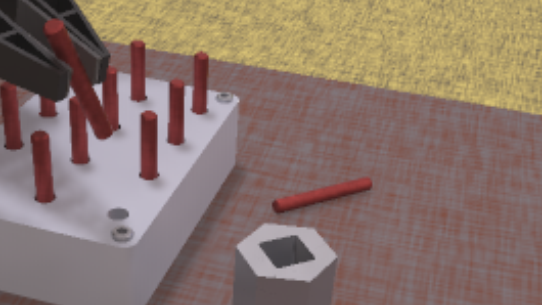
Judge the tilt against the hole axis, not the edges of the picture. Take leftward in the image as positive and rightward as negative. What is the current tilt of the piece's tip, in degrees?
-16.5°

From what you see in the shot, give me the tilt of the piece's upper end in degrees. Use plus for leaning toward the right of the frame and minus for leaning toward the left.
-16.5°

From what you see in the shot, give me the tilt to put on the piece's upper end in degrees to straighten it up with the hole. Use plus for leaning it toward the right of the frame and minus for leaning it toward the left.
16.5°

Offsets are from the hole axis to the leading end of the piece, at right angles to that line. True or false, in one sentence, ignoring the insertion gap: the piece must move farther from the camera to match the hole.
False, it must not move farther from the camera.

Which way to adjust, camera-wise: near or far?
Near.

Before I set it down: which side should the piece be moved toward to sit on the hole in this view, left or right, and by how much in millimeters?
Right, 3 millimeters

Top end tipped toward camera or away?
toward

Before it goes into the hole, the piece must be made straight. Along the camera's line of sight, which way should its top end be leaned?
Away from the camera
